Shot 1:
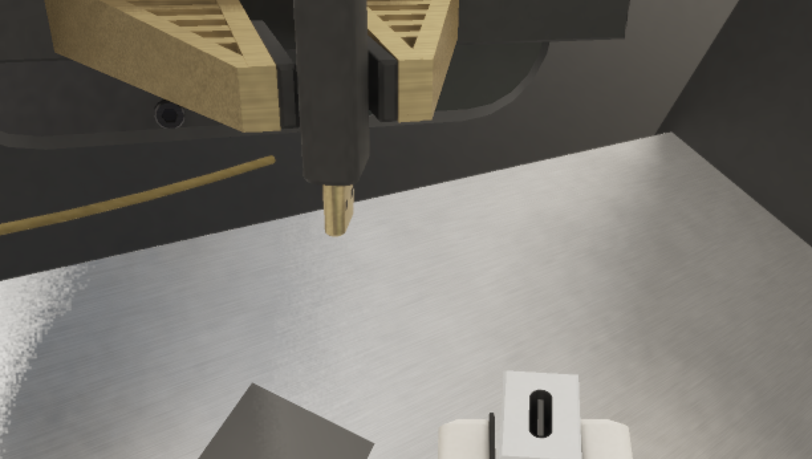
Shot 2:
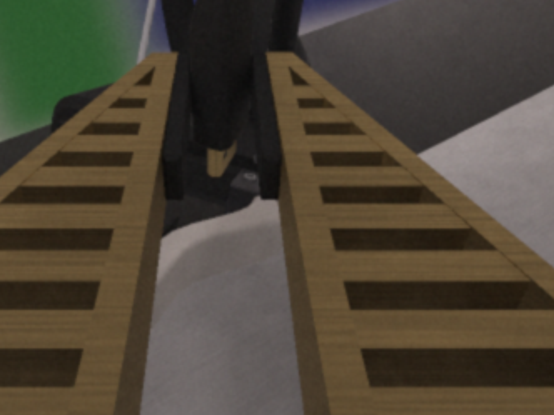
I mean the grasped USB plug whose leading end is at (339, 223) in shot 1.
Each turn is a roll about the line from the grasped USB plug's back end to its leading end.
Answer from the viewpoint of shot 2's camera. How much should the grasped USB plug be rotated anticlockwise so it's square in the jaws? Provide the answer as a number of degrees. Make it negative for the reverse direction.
+23
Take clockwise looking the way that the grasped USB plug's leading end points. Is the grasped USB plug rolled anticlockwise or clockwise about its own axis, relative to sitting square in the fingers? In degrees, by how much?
23° clockwise
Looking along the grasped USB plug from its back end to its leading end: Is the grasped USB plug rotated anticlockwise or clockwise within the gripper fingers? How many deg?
23° clockwise
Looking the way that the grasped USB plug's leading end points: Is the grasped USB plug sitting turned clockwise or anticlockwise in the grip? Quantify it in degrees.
23° clockwise
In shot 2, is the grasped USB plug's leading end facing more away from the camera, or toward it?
away
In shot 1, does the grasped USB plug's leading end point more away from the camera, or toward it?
away
